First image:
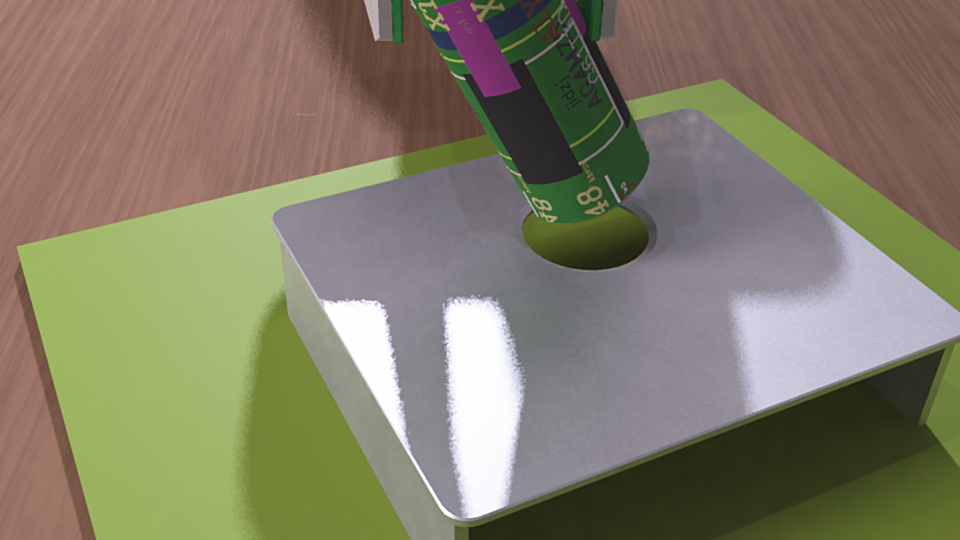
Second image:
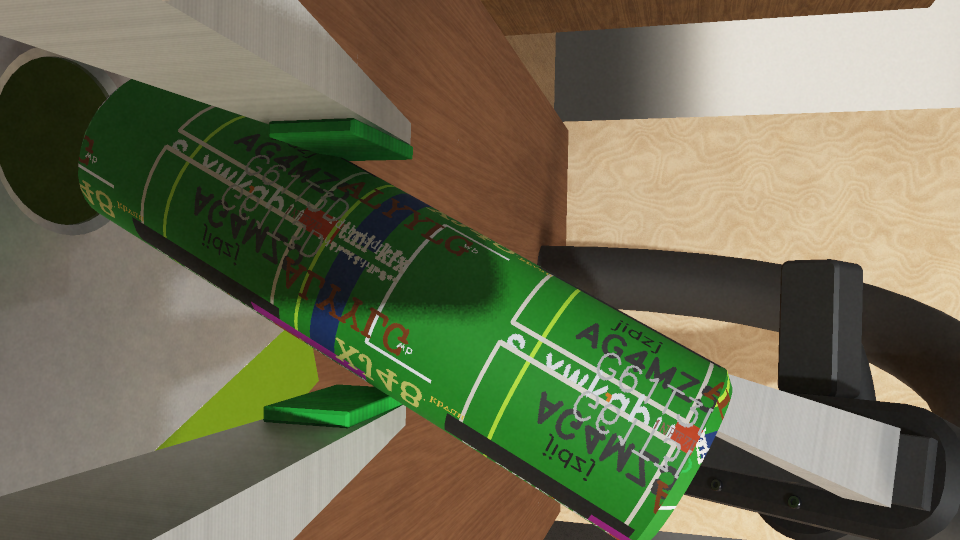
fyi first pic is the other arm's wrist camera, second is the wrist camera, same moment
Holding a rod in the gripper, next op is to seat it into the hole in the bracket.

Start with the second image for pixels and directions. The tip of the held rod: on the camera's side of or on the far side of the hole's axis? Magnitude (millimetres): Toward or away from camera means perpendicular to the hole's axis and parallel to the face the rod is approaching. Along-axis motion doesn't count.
far side, 1.8 mm
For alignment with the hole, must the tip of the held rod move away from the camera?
no
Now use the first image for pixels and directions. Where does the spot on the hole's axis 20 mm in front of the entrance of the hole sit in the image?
(591,160)
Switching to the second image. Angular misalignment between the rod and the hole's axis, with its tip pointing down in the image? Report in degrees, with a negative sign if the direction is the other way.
-27
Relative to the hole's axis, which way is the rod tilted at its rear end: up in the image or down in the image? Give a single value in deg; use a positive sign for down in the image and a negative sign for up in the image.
27
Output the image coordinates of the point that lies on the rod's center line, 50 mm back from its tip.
(354,265)
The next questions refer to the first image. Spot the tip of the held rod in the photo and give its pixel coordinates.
(591,183)
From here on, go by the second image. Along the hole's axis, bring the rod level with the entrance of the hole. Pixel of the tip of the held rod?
(78,142)
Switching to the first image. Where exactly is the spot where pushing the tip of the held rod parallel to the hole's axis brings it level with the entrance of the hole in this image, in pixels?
(587,232)
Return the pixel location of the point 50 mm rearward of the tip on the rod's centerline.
(501,15)
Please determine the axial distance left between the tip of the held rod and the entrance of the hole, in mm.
14.6 mm
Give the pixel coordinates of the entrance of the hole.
(585,228)
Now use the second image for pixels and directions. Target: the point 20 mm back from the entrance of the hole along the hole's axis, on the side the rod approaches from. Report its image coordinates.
(159,138)
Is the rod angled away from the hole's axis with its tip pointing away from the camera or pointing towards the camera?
away
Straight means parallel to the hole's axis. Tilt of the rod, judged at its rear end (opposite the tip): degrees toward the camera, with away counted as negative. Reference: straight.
6°
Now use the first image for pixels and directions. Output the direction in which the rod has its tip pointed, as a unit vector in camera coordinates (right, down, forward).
[0.45, 0.69, 0.57]
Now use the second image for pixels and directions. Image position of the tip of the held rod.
(141,140)
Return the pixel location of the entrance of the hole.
(71,141)
